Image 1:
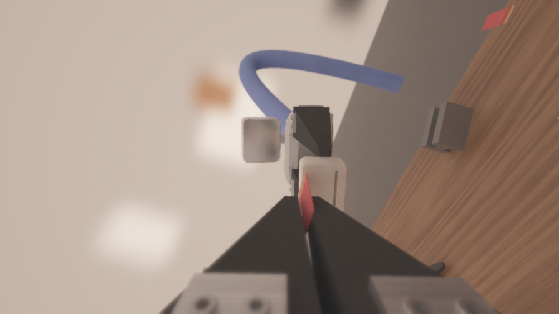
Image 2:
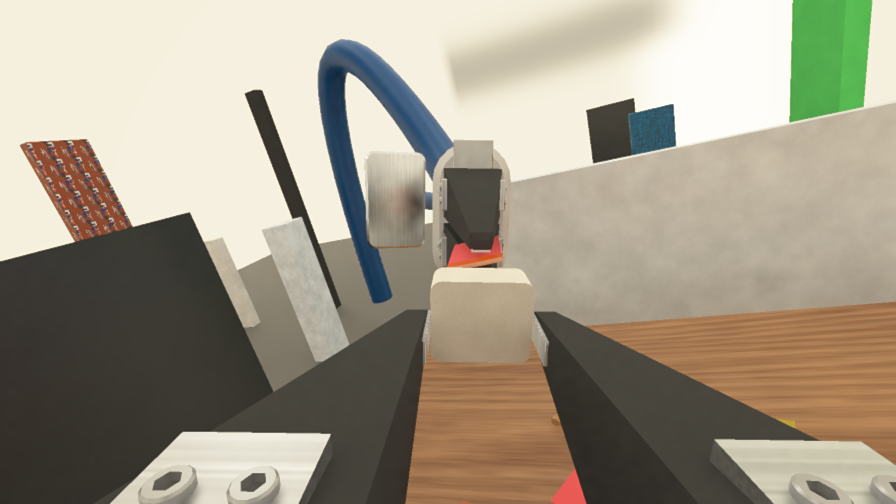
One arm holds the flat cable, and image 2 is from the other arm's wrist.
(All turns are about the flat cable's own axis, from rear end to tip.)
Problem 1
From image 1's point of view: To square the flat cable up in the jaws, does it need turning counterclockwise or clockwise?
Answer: counterclockwise
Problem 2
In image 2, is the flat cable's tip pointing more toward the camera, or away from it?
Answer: toward
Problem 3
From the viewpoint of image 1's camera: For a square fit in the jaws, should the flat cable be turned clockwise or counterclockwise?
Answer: counterclockwise
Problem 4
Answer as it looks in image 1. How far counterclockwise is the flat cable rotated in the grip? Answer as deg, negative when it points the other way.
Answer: -14
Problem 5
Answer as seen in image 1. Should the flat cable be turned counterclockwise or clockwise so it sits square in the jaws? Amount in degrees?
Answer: counterclockwise, 14 deg
